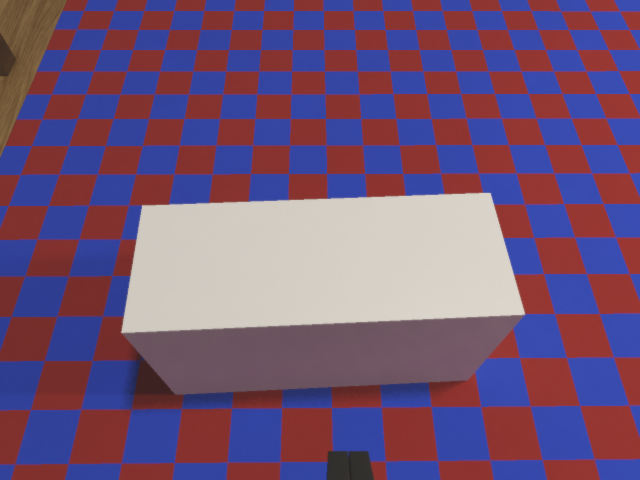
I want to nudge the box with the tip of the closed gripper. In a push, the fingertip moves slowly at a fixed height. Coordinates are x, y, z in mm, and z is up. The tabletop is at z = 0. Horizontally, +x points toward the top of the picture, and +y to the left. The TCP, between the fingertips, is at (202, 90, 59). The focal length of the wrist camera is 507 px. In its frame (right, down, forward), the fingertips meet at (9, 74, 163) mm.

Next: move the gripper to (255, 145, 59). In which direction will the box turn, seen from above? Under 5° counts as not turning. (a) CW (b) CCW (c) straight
a

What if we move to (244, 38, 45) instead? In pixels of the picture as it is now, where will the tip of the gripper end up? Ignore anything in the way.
(475, 359)

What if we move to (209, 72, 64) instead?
(402, 444)

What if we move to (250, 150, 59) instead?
(181, 329)

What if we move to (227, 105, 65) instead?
(301, 387)
